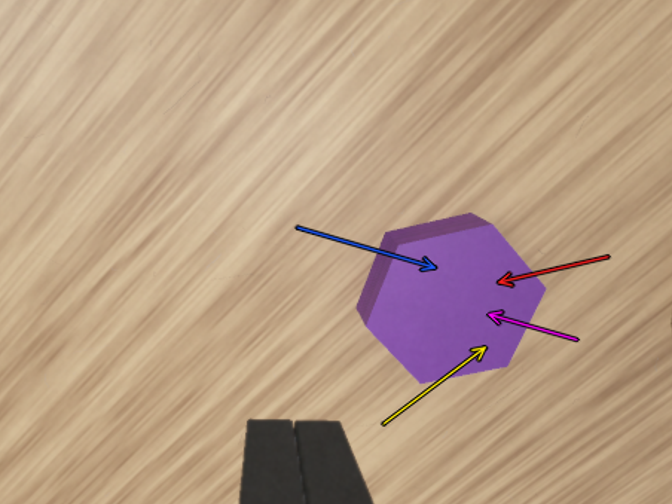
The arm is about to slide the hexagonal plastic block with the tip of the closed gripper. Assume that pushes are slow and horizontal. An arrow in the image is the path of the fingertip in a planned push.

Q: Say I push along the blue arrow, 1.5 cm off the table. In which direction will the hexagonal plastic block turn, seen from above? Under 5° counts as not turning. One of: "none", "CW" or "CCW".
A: CW
